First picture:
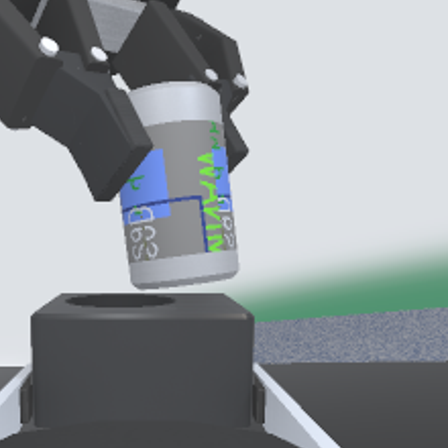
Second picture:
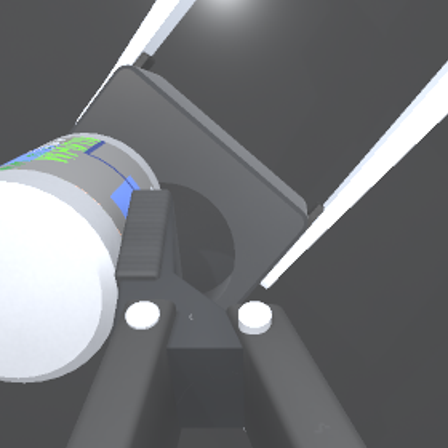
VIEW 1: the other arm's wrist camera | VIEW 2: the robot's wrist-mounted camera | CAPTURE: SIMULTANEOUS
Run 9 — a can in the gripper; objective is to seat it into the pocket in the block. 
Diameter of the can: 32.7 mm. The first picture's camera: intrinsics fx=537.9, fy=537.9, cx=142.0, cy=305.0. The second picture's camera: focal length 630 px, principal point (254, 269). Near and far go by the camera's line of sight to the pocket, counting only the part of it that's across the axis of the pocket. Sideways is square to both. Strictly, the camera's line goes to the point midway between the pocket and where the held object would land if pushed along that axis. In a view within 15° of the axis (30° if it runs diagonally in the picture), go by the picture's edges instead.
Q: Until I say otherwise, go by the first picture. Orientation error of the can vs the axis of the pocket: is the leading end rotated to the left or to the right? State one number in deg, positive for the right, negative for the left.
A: 7

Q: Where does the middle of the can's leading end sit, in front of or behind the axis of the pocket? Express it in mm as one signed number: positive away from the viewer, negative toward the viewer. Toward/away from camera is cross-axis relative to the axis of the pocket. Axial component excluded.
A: 0.6

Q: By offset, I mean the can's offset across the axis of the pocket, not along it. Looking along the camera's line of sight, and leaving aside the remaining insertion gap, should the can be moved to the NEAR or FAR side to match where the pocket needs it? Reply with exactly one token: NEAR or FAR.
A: NEAR

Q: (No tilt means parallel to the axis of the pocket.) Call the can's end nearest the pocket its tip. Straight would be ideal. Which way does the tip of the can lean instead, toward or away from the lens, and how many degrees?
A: Toward the lens, 3°

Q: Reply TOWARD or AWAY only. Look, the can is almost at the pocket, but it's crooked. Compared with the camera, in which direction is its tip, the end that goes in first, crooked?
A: TOWARD
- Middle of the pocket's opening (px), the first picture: (120, 300)
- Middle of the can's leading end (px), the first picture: (185, 283)
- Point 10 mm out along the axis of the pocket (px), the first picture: (120, 267)
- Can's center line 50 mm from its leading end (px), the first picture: (164, 114)
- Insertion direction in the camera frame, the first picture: [0.00, 0.99, 0.13]
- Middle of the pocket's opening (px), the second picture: (164, 253)
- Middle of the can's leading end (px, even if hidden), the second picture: (93, 203)
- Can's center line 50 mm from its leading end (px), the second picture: (16, 281)
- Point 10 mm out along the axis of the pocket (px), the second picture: (155, 262)
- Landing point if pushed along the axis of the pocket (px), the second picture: (100, 201)
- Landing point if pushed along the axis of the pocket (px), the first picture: (185, 300)
